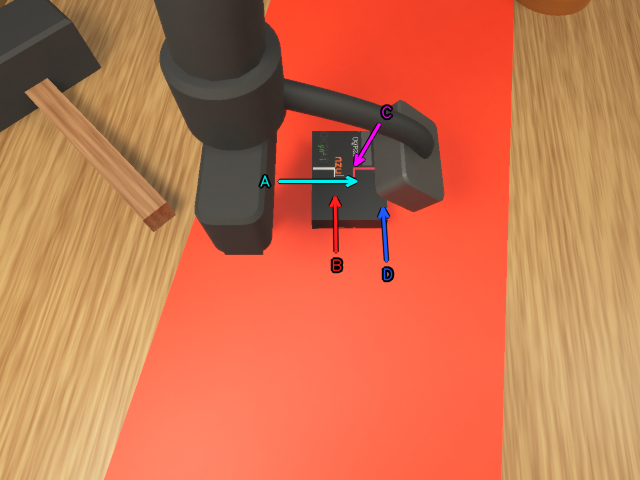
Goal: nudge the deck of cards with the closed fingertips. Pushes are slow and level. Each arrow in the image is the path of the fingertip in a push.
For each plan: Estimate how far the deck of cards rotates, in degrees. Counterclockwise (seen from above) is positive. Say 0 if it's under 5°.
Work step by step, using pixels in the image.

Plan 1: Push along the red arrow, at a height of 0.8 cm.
Center of mass: (347, 178)
Path: (336, 251) to (335, 197)
Looking along the push, its line passes 1.1 cm left of the center of mass.
Pushing on the left turns it clockwise.
Answer: -14
